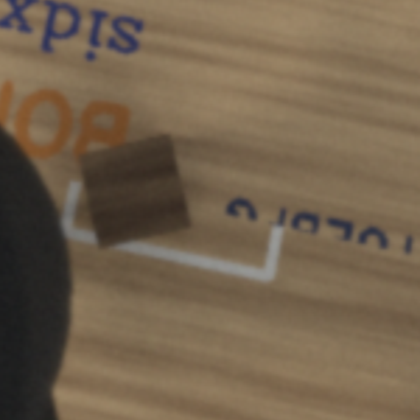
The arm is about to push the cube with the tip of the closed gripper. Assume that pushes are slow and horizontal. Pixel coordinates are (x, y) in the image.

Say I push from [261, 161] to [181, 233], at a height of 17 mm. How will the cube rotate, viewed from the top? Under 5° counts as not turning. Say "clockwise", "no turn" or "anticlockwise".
clockwise
